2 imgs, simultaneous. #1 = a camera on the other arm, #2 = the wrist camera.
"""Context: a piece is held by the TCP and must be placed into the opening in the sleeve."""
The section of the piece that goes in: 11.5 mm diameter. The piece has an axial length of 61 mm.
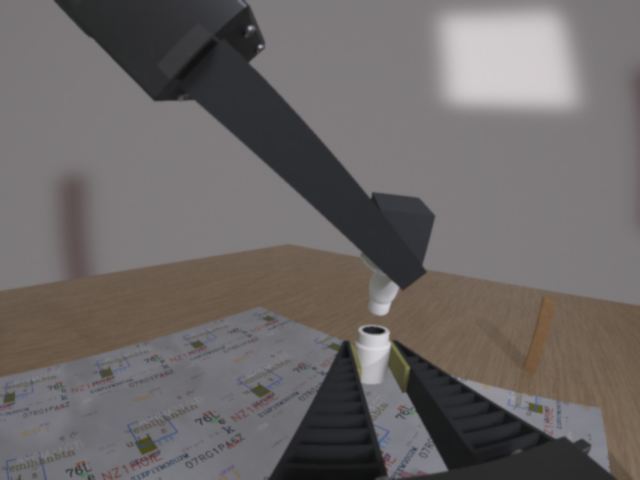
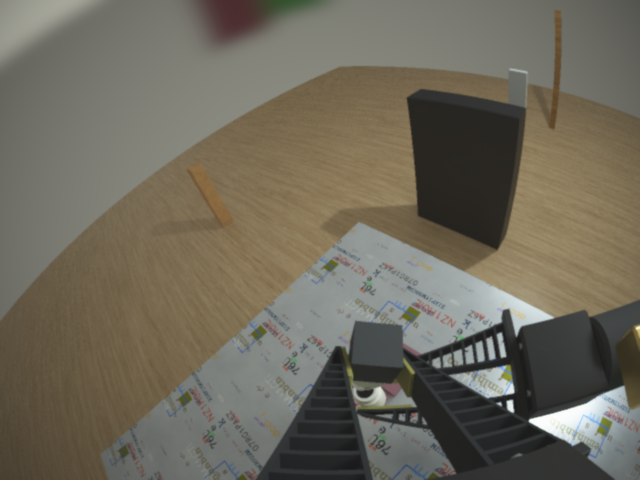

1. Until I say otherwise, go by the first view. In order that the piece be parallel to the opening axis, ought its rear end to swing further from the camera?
Yes

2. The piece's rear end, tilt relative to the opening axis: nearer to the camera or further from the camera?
Nearer

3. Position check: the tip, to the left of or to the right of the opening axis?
Right

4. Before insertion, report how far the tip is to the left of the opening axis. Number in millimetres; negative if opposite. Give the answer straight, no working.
-1.5

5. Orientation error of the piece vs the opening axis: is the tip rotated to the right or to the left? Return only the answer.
Left

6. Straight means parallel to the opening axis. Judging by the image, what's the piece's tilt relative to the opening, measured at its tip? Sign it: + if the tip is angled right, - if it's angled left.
-8°
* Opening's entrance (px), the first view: (373, 330)
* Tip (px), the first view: (378, 309)
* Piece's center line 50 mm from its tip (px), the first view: (397, 225)
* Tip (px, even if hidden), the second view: (360, 383)
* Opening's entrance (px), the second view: (364, 389)
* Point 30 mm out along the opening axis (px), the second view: (354, 377)
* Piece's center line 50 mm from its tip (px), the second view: (374, 352)
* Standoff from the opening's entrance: 12.5 mm
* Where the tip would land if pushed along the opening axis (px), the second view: (364, 387)
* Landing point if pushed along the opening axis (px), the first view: (376, 330)
